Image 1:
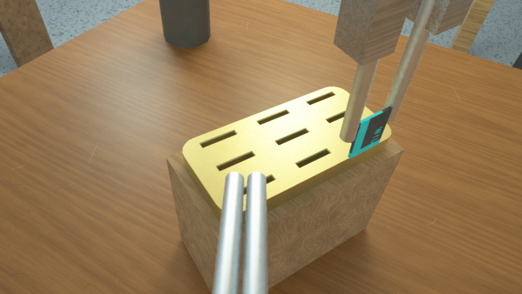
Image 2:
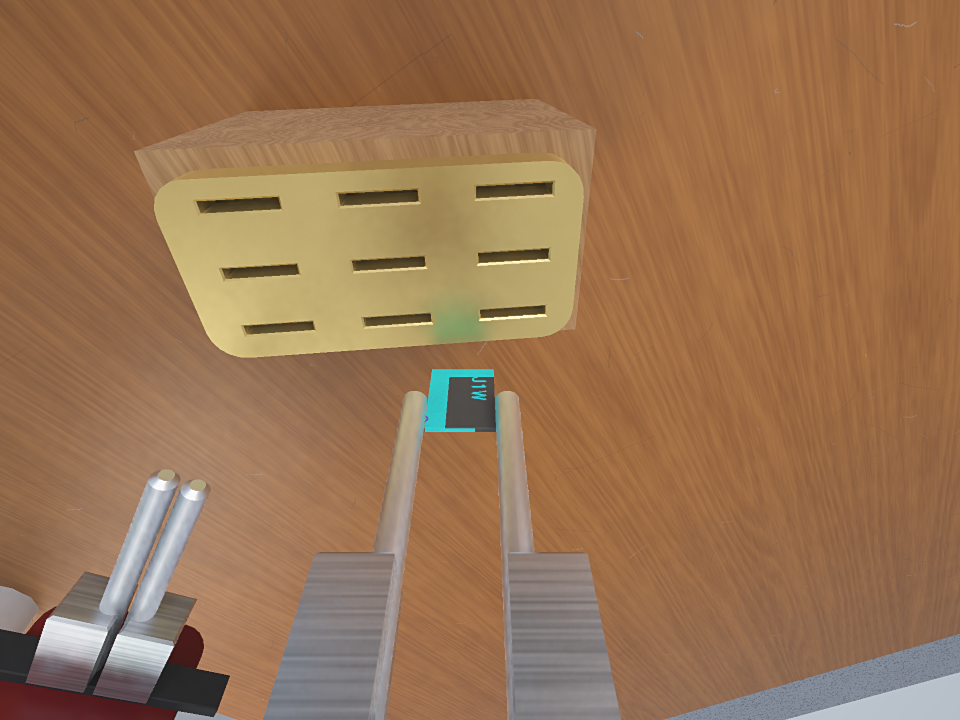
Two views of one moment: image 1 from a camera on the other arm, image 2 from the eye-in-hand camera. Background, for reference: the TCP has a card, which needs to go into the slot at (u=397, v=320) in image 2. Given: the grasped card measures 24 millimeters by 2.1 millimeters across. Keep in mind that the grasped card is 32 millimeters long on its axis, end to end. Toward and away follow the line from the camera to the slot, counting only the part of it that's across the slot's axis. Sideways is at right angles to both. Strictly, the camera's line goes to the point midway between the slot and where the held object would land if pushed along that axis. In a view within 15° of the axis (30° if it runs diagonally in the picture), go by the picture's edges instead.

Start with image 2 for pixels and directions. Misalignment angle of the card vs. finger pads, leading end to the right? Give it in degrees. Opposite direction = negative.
0
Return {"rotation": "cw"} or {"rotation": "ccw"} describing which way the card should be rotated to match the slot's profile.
{"rotation": "ccw"}
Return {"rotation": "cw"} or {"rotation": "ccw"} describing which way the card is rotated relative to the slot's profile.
{"rotation": "cw"}
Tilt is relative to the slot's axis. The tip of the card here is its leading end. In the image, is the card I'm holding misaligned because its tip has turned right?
Yes
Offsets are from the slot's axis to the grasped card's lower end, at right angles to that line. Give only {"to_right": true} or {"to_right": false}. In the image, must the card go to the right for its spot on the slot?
{"to_right": false}
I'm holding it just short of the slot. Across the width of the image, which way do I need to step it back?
To the left.
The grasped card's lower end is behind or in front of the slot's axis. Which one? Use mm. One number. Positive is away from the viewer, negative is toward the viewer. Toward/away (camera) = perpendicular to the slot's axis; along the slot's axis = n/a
15.6
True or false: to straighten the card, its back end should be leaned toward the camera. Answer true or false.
true
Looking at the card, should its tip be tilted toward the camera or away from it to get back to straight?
away
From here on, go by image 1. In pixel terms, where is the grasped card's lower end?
[363, 150]
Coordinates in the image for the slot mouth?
[313, 157]
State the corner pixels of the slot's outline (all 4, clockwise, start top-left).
[295, 163], [326, 148], [330, 152], [299, 167]
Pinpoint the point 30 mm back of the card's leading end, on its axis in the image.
[374, 116]
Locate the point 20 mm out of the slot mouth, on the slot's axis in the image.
[318, 136]
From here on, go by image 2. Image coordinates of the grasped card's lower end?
[463, 371]
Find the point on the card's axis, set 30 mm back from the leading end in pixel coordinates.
[460, 425]
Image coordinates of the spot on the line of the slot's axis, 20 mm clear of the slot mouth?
[394, 349]
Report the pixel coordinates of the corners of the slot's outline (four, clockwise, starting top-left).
[363, 318], [430, 314], [431, 322], [364, 327]
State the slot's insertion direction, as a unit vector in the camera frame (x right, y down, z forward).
[-0.08, -0.57, 0.82]
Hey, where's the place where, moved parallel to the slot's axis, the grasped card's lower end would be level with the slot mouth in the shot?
[461, 354]
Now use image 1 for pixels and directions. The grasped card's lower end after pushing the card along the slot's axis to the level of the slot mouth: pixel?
[358, 162]
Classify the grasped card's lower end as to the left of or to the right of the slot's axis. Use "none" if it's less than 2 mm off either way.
Right
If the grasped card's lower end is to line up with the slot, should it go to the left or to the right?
Left
